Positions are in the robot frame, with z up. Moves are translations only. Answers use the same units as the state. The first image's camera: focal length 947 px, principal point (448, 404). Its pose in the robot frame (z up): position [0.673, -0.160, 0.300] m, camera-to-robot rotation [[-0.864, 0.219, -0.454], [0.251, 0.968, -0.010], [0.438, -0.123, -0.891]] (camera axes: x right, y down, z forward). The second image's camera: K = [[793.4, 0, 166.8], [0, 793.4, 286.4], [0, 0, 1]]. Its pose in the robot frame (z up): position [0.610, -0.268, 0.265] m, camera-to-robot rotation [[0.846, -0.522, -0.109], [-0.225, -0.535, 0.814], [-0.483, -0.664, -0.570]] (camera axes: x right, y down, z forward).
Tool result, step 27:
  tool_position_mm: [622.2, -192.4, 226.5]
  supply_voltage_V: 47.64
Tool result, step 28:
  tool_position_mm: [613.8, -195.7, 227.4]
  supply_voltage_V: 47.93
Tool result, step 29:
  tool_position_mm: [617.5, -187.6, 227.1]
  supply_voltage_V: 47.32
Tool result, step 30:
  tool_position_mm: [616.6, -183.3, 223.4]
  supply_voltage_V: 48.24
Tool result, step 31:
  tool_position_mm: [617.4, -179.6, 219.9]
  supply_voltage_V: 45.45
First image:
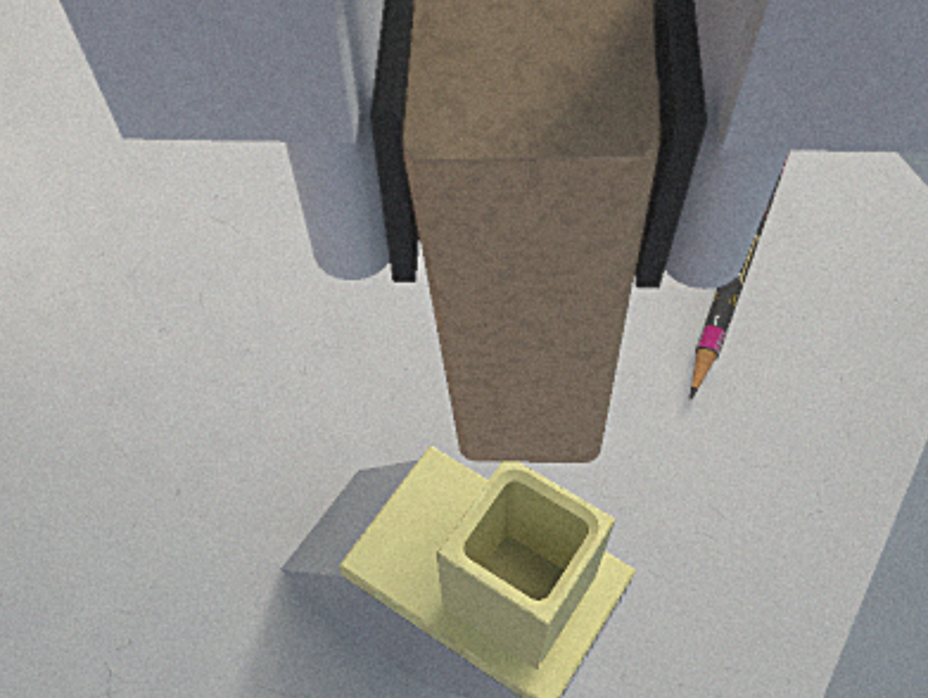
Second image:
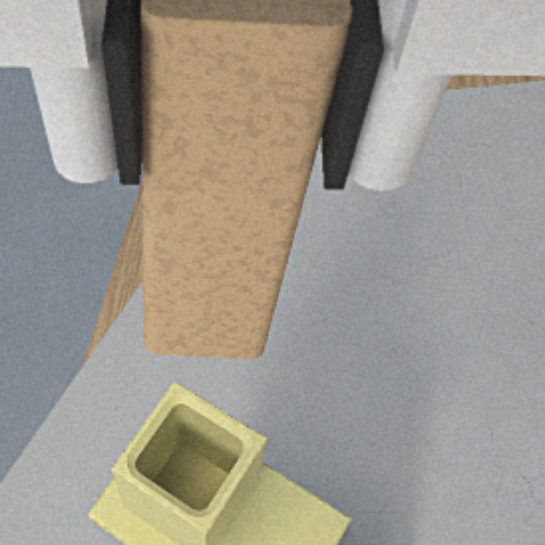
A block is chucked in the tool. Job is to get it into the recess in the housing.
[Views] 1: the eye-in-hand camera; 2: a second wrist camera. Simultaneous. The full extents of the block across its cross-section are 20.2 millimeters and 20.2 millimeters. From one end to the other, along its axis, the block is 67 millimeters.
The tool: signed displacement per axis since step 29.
[-0.1, 8.0, -7.2]
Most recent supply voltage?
45.45 V
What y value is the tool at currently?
-179.6 mm
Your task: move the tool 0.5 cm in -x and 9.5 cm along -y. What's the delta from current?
[-5.0, -95.0, 0.0]
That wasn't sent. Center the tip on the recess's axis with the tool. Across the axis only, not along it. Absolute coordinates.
[613.0, -183.2, 219.6]
